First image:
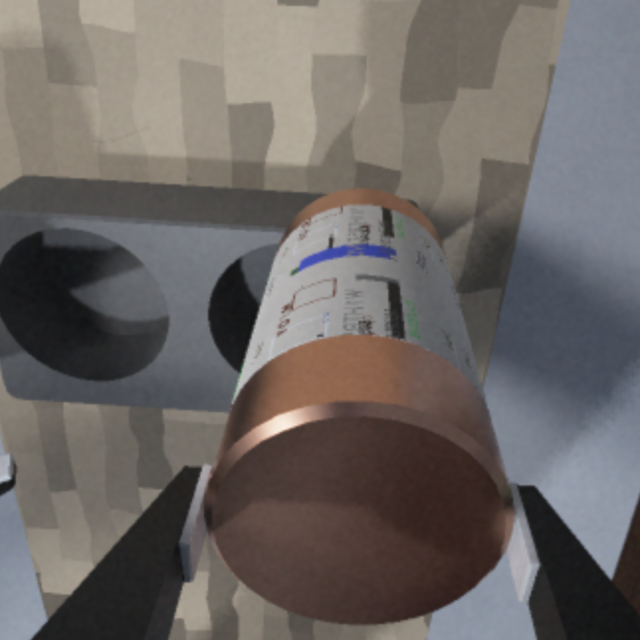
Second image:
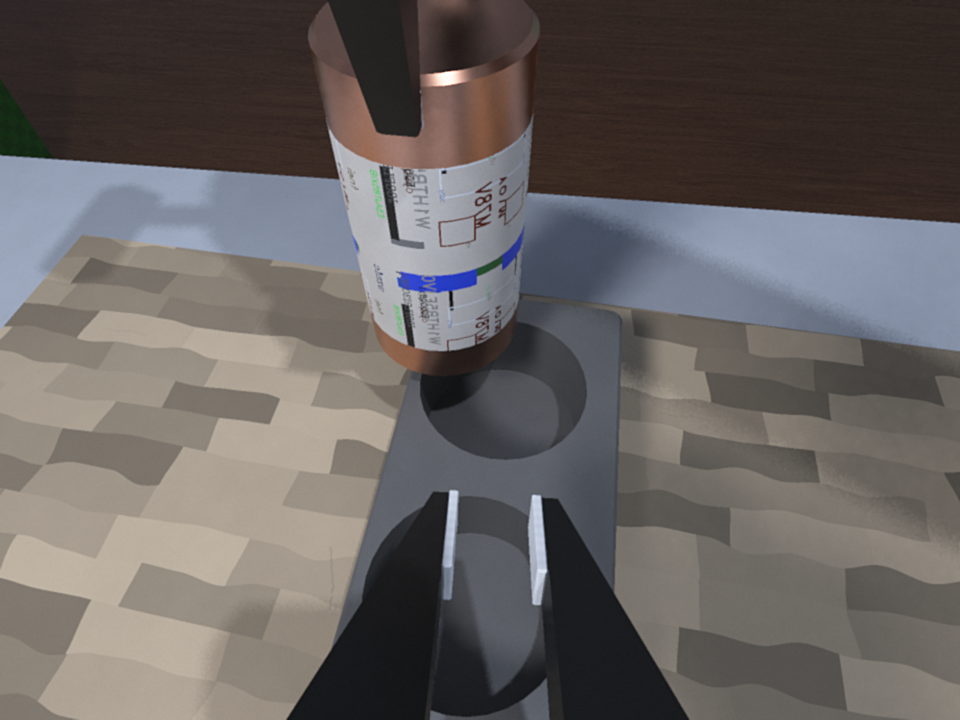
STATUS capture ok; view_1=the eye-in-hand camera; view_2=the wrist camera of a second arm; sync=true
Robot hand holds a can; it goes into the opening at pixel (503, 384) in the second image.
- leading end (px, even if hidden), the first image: [360, 268]
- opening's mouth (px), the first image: [294, 323]
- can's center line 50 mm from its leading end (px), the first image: [359, 336]
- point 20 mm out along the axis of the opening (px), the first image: [289, 349]
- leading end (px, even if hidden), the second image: [445, 320]
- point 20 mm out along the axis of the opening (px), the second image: [504, 356]
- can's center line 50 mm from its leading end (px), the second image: [439, 235]
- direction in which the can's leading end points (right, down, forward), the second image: [0.01, 0.59, 0.80]
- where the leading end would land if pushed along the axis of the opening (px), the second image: [446, 330]
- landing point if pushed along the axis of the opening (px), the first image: [360, 260]
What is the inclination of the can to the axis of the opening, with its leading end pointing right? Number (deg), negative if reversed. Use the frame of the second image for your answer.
0
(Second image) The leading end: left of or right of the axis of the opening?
left
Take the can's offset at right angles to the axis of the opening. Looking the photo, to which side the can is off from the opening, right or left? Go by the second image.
Left
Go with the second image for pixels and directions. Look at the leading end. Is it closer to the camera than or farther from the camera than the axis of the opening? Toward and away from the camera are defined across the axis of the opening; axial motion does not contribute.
farther
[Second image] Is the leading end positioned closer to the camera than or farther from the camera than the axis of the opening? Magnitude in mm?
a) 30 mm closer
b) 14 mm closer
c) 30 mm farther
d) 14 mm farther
c
